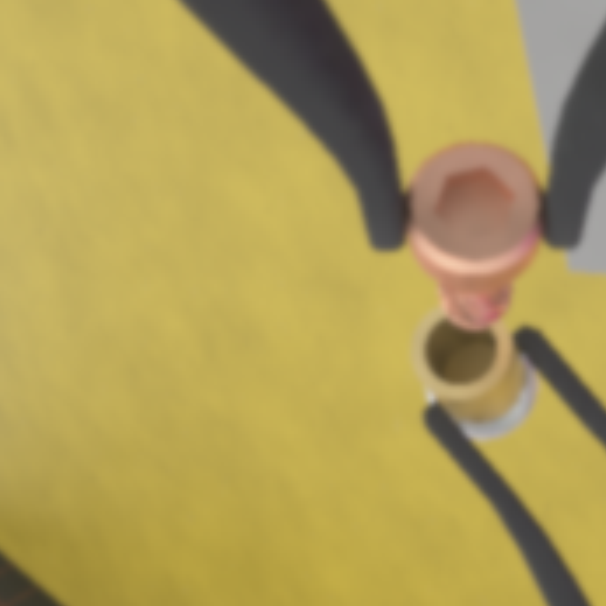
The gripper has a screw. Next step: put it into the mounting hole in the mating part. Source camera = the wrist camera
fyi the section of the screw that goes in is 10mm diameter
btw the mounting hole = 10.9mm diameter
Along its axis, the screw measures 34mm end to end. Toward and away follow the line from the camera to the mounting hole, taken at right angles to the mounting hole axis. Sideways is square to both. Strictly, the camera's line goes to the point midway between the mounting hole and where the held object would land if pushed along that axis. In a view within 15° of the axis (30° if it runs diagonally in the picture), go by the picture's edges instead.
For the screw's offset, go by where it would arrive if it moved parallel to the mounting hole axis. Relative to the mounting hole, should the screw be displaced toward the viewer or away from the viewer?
Toward the viewer
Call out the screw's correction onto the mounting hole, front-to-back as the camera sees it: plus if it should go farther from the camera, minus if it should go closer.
-1.4 mm
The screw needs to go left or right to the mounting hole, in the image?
Left
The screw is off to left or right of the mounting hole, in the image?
Right
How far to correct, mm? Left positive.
5.6 mm
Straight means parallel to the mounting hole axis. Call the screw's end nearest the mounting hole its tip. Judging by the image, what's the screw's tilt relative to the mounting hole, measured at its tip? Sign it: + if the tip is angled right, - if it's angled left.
-7°
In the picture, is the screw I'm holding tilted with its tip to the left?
Yes
